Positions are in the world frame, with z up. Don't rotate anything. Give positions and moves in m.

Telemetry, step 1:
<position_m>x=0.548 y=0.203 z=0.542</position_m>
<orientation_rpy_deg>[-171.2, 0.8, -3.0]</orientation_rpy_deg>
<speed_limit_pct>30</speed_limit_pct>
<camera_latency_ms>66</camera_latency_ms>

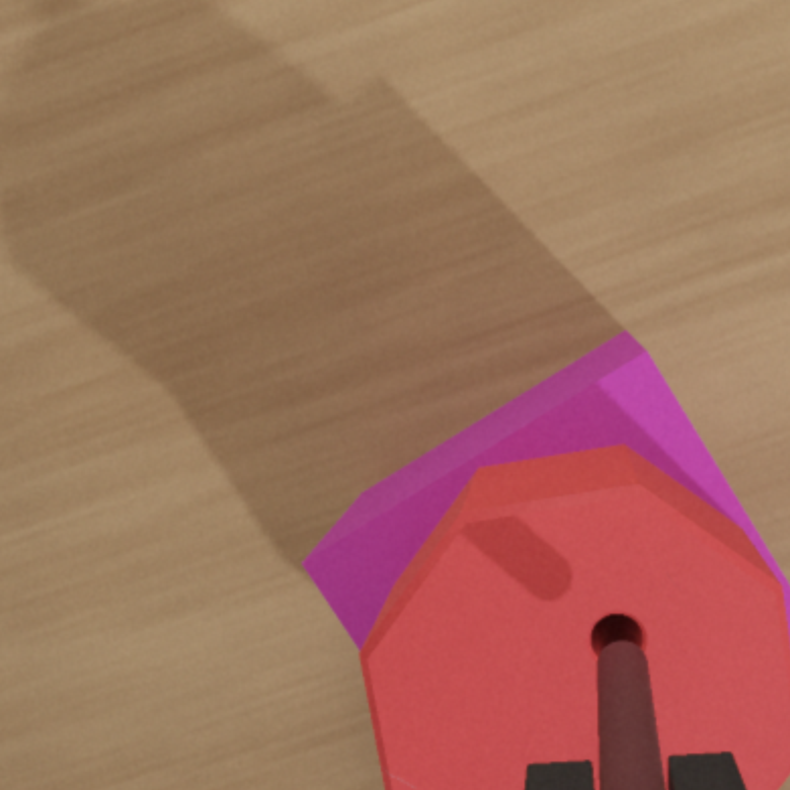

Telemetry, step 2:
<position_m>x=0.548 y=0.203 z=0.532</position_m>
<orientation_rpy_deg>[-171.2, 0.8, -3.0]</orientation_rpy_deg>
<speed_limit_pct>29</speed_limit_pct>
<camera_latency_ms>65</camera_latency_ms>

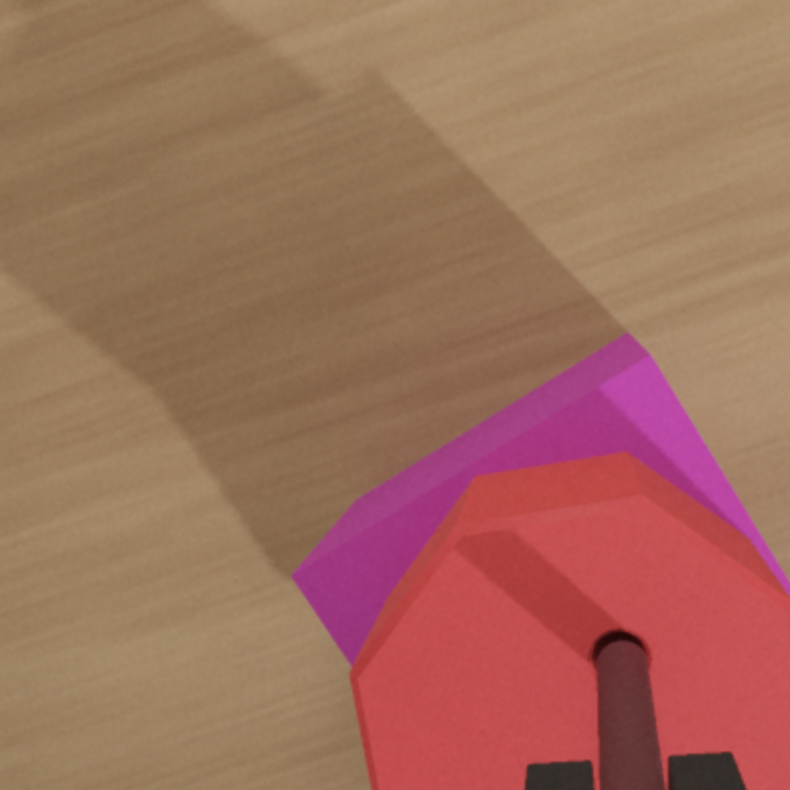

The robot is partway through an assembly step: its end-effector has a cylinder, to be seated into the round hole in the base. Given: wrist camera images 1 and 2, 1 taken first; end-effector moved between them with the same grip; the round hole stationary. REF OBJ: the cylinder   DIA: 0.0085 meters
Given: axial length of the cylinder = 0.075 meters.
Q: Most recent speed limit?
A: 29%
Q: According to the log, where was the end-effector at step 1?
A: x=0.548 y=0.203 z=0.542
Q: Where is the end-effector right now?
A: x=0.548 y=0.203 z=0.532
